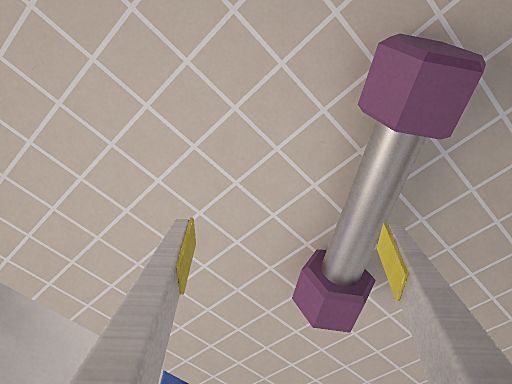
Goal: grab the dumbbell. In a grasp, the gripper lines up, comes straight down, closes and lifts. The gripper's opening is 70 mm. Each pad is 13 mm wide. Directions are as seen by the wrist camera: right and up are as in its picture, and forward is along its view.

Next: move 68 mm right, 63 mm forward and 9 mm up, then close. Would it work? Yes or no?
Yes

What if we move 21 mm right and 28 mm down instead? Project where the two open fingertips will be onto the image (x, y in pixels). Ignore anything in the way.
[251, 302] and [436, 308]

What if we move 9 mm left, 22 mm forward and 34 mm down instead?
[182, 302] and [341, 307]
